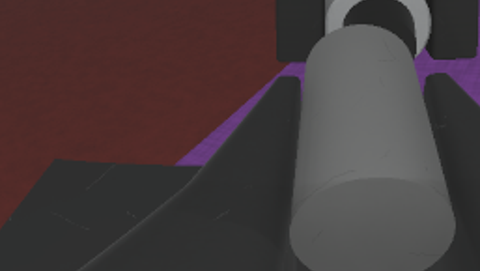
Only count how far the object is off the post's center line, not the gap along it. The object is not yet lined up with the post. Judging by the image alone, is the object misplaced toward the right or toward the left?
Toward the left

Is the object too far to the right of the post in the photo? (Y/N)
N

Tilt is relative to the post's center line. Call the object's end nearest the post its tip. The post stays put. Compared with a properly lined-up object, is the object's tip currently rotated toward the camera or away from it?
The tip is rotated 2° away from the camera.

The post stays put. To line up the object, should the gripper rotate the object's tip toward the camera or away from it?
Rotate the tip 2° toward the camera.

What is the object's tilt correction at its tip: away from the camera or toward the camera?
The tip needs 2° toward the camera.

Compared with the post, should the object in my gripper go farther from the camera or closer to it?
It should go farther from the camera.

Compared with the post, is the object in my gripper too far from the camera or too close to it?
It's too close to the camera.

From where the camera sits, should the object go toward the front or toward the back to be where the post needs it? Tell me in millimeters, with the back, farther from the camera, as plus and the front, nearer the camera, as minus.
+1 mm
